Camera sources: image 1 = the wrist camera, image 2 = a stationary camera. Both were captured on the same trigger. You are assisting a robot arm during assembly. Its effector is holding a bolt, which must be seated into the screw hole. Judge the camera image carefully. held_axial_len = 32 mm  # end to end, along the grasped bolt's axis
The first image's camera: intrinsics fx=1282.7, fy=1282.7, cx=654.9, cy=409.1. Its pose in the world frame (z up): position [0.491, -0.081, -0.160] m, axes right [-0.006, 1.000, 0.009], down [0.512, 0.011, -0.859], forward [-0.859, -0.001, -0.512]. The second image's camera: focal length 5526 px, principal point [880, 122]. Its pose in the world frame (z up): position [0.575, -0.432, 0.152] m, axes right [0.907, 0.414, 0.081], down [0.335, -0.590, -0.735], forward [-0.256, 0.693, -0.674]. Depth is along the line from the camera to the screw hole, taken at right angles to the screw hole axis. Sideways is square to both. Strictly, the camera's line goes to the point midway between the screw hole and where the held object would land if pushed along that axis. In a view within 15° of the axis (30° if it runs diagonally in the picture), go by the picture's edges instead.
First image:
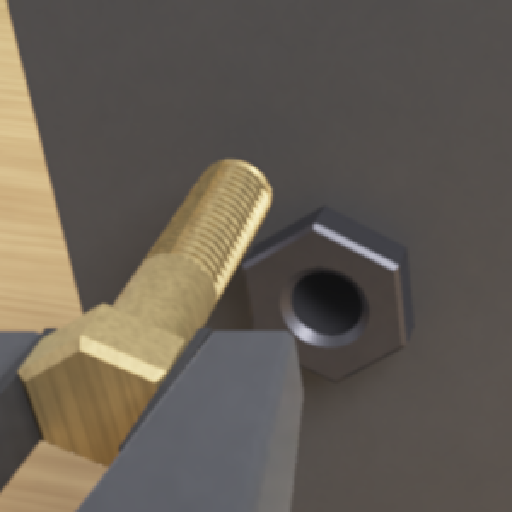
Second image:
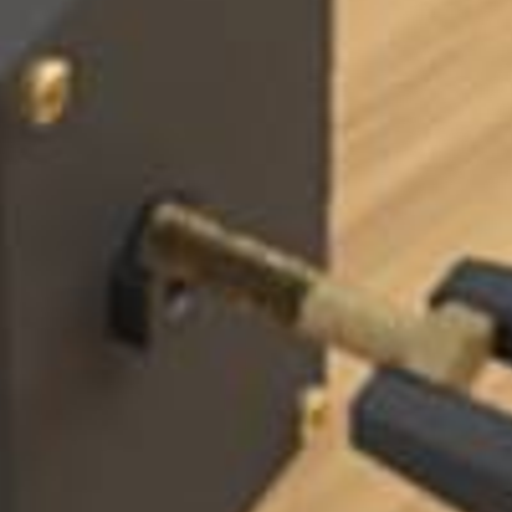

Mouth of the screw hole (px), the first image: [324, 308]
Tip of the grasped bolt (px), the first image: [237, 190]
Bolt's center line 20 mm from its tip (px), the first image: [161, 313]
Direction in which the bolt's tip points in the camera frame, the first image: [0.00, -0.58, 0.82]
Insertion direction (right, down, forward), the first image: [0.00, -0.51, 0.86]
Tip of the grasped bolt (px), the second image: [155, 232]
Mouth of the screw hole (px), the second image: [185, 278]
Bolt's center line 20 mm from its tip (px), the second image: [349, 319]
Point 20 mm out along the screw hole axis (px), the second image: [375, 351]
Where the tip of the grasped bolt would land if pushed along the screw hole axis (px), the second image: [152, 231]
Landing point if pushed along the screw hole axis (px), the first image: [238, 189]
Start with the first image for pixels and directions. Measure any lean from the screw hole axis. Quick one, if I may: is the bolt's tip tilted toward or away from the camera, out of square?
Toward
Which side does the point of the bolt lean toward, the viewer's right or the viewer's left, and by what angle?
The viewer's left, 2°
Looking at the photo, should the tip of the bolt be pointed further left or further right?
It should be pointed further right.
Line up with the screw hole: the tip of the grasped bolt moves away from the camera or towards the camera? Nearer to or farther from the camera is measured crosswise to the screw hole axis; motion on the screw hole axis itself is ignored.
Away
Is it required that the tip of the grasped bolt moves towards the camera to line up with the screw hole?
No
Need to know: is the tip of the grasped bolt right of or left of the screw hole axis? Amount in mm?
11.2 mm left
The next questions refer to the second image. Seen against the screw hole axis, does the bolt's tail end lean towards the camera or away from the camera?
Away
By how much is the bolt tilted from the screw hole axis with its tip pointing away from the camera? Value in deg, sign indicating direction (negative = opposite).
-3
